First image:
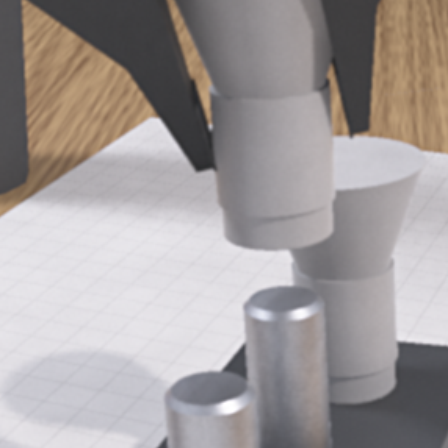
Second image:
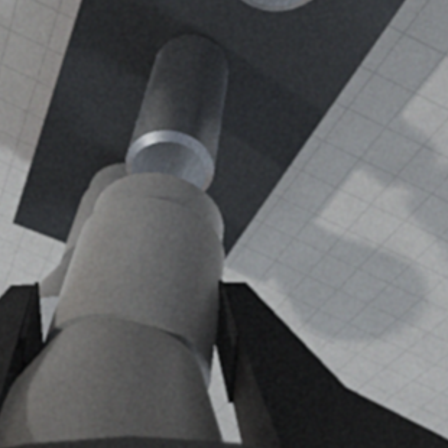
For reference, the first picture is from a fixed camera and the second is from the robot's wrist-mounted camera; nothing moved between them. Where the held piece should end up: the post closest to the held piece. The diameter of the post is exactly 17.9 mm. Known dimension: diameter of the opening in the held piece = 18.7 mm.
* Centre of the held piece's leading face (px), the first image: (278, 231)
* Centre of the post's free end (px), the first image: (282, 298)
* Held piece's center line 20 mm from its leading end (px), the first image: (272, 144)
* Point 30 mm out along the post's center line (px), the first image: (275, 170)
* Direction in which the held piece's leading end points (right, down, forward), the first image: [0.07, 0.95, 0.29]
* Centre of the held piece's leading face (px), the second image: (157, 224)
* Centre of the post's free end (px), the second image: (168, 172)
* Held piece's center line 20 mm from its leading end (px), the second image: (139, 304)
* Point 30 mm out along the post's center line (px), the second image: (144, 280)
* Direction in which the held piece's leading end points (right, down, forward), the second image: [0.19, -0.71, 0.68]
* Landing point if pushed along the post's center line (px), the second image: (169, 171)
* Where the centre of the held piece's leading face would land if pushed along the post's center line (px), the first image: (282, 299)
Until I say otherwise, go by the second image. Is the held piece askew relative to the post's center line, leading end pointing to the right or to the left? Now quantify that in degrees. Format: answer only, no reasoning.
0 degrees
